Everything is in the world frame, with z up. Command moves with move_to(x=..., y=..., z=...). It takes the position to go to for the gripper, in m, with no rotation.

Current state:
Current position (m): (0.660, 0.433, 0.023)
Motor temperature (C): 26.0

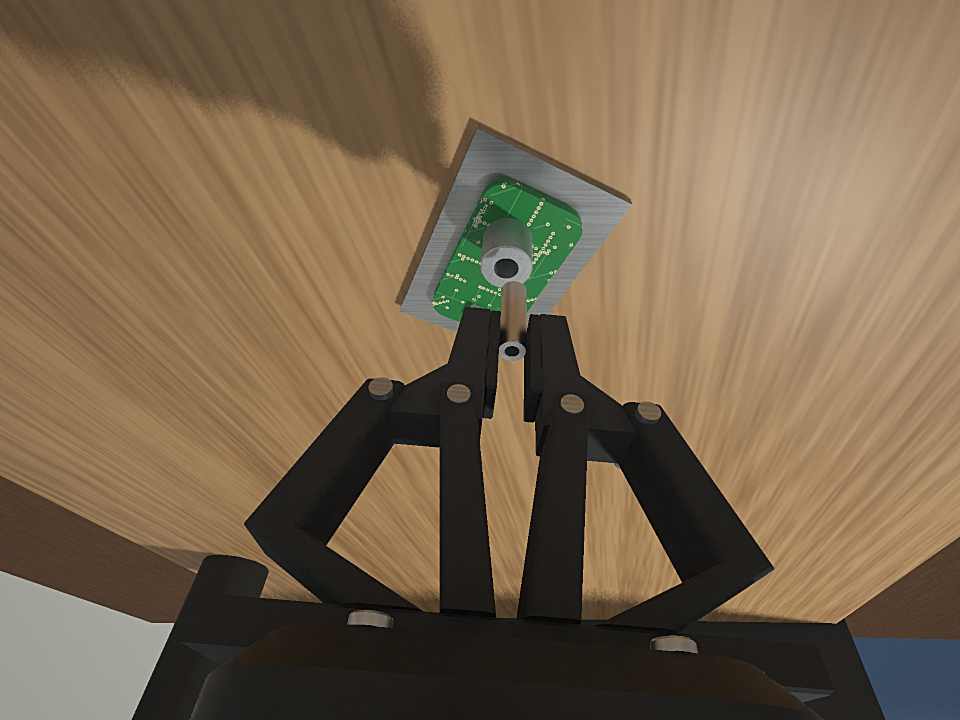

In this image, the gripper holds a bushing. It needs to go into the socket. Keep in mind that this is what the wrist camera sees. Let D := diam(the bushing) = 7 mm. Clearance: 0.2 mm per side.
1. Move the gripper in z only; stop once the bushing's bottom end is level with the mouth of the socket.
move_to(x=0.660, y=0.433, z=0.011)
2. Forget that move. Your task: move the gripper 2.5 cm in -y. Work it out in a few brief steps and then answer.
Now at (0.660, 0.433, 0.023)
Move by (0.000, -0.025, 0.000)
x: 0.660 + 0.000 = 0.660
y: 0.433 - 0.025 = 0.408
z: 0.023 + 0.000 = 0.023
So: move_to(x=0.660, y=0.408, z=0.023)
